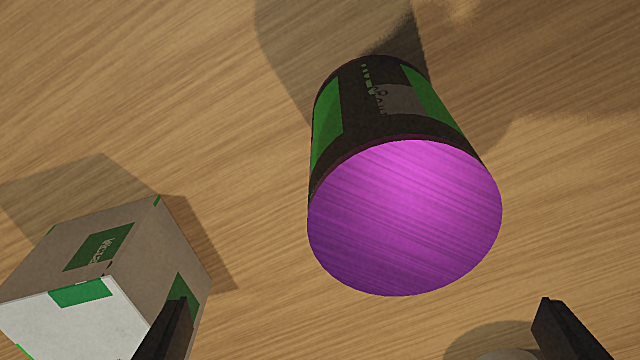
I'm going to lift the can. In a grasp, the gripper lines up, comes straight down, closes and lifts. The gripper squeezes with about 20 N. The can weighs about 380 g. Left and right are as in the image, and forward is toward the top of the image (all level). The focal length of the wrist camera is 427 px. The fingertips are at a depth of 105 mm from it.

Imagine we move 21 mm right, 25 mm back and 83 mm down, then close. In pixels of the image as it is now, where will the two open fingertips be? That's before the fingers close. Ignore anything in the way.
(297, 207) and (489, 207)

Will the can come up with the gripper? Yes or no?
Yes

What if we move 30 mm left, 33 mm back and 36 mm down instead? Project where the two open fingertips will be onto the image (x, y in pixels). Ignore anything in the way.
(147, 297) and (384, 298)

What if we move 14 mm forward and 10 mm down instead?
(193, 241) and (531, 241)
